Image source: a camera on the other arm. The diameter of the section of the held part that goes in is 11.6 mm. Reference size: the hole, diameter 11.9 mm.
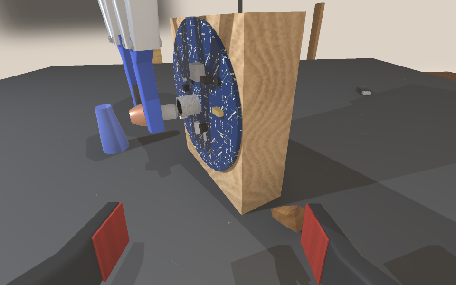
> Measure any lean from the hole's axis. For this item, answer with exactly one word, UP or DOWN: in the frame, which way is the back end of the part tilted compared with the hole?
UP

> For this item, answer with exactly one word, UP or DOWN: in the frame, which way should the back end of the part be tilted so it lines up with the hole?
DOWN

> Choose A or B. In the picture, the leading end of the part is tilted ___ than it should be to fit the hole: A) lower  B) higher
A

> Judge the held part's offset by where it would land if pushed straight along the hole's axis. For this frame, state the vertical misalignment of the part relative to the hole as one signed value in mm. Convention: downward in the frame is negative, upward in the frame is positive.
-2.4 mm

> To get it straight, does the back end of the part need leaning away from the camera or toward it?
Toward the camera

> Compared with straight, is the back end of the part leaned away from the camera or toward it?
Away from the camera

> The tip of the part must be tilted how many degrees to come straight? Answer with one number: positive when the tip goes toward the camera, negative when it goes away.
-12°
